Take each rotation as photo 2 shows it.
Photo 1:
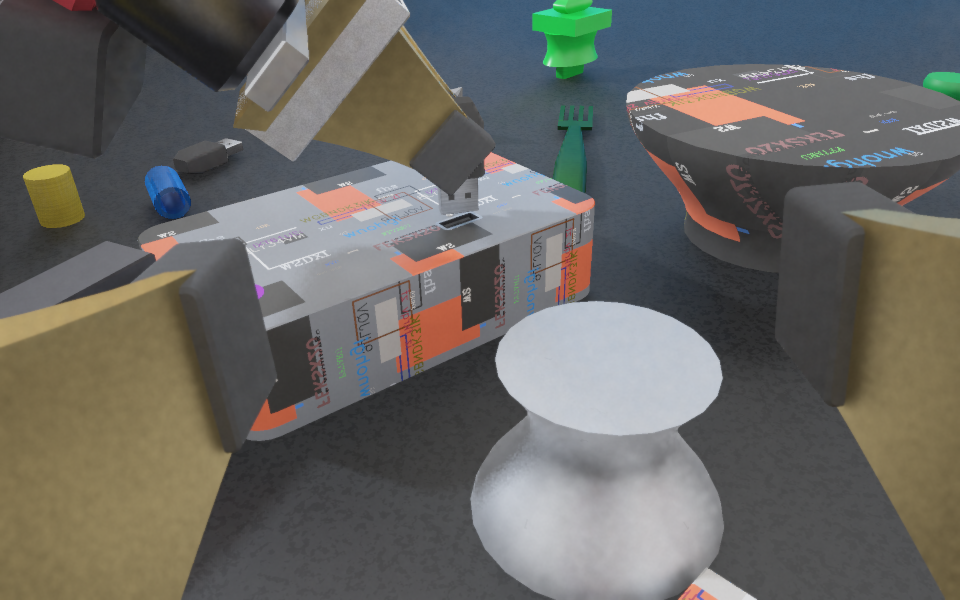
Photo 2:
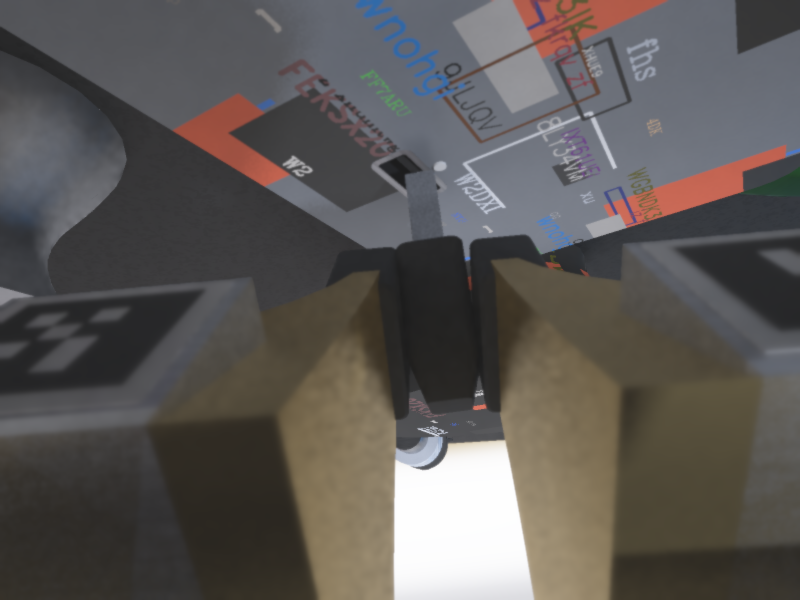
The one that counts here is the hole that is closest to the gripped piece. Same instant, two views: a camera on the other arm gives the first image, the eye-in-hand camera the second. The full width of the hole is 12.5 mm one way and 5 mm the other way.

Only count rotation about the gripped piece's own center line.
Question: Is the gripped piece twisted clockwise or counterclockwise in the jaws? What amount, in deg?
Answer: 2.5° counterclockwise
